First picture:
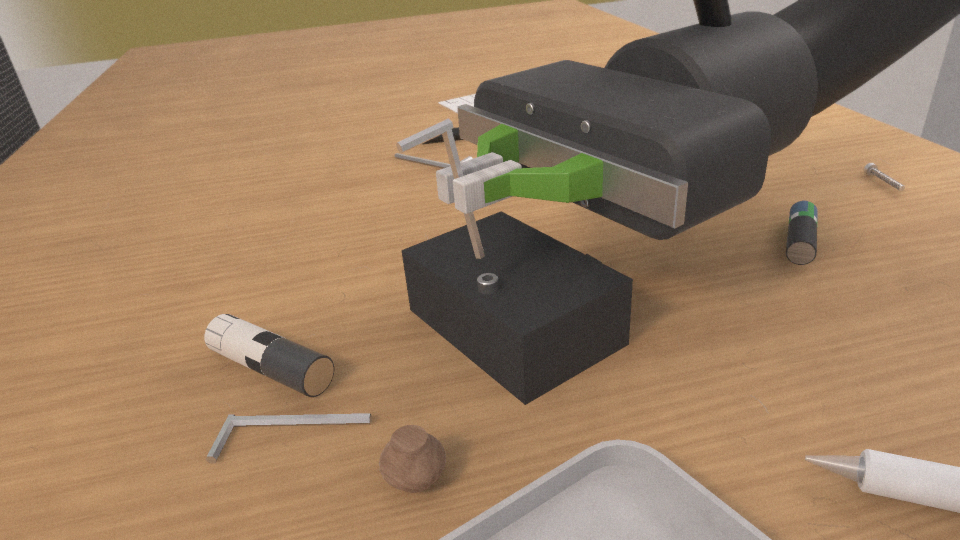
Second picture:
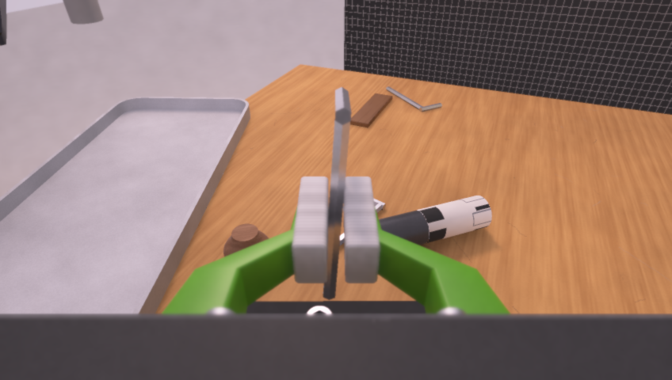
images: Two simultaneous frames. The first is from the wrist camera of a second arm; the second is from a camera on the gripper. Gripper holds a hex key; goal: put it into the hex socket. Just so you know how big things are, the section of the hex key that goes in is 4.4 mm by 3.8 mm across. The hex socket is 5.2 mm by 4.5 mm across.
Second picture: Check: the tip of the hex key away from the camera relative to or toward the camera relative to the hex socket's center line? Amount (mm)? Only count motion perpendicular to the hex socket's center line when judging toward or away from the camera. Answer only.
away, 1 mm
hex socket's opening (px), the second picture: [319, 316]
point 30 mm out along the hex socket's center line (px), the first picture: [482, 213]
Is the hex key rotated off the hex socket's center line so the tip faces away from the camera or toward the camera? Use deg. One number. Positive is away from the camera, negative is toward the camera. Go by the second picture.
-8
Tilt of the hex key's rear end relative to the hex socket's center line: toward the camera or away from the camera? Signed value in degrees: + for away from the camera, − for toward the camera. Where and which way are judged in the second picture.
8
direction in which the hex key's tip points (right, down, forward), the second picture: [-0.07, 0.89, 0.45]
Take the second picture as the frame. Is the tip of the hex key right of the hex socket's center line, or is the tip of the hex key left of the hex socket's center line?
right
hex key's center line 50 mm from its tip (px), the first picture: [450, 145]
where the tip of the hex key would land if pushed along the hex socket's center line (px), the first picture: [481, 275]
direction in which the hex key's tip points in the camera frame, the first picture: [0.22, 0.82, 0.53]
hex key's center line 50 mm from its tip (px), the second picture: [340, 143]
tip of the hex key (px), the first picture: [480, 256]
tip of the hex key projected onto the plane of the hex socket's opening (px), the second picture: [329, 314]
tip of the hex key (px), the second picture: [329, 295]
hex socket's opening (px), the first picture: [487, 278]
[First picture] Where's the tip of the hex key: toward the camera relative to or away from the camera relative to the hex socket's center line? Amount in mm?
away, 2 mm
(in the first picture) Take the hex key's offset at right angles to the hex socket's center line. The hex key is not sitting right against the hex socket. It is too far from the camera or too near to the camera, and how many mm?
Too far from the camera, by 2 mm.
